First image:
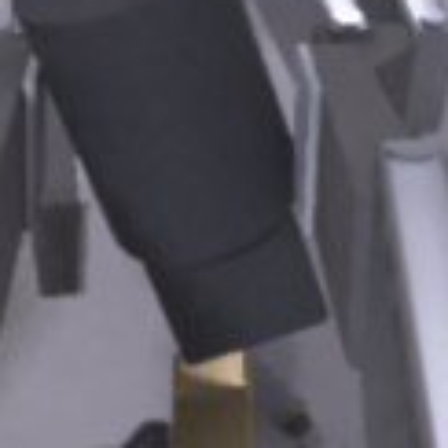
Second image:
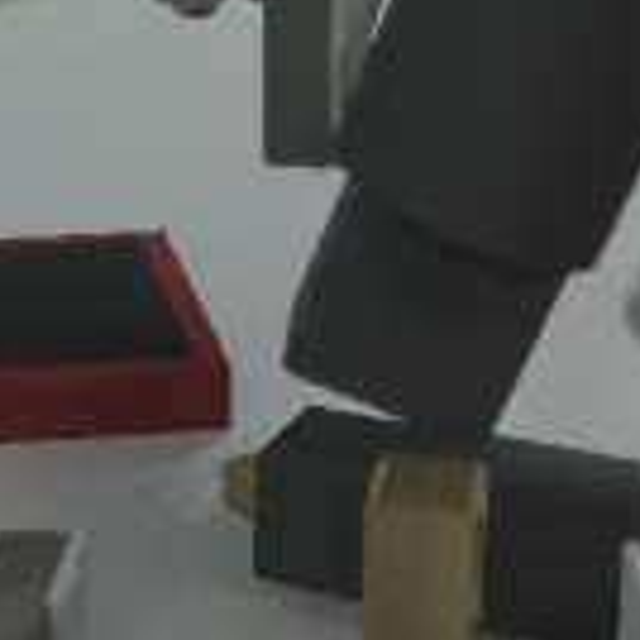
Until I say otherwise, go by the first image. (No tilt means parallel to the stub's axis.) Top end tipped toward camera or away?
toward
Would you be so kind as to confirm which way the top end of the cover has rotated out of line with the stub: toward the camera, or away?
Toward
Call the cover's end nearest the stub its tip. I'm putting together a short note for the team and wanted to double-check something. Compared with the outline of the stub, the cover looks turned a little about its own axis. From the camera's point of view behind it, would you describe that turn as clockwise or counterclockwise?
Counterclockwise
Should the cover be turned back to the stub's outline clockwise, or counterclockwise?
clockwise
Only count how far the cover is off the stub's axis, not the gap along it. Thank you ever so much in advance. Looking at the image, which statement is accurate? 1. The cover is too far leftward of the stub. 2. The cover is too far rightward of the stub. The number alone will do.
2
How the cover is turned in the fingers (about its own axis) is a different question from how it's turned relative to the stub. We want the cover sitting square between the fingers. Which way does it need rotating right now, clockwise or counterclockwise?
It needs rotating clockwise, by 6°.
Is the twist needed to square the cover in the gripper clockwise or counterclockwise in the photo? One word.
clockwise
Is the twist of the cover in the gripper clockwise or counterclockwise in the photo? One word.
counterclockwise
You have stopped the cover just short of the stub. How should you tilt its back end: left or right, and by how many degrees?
Right, 20°
